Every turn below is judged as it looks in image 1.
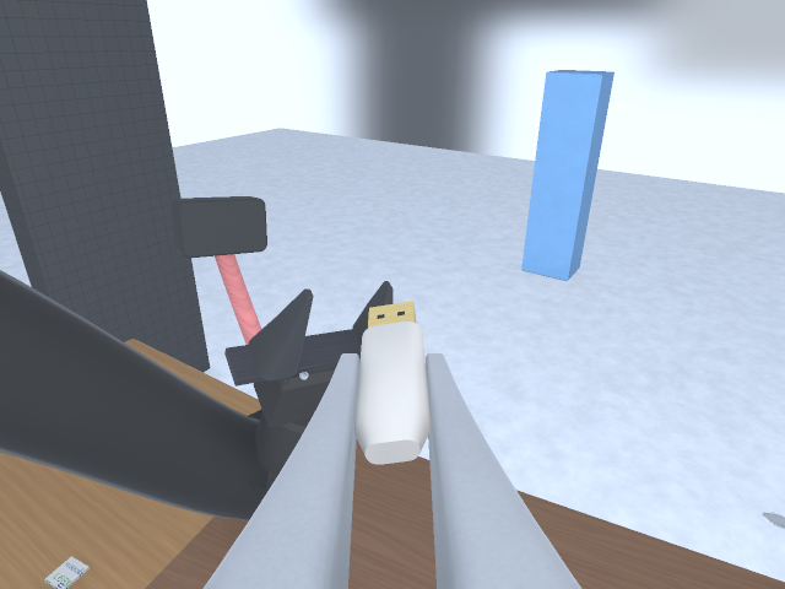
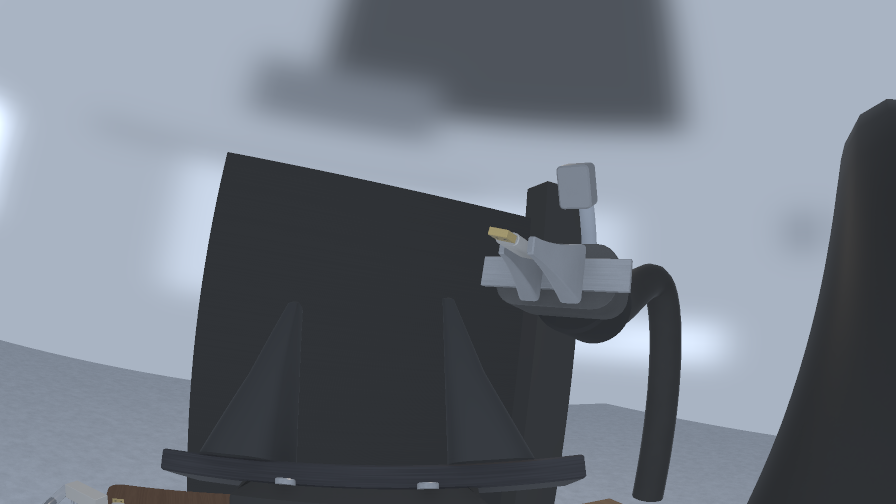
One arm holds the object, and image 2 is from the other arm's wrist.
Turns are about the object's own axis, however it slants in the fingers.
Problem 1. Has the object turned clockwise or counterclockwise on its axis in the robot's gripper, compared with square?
counterclockwise
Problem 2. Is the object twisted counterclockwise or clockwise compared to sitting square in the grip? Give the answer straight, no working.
counterclockwise
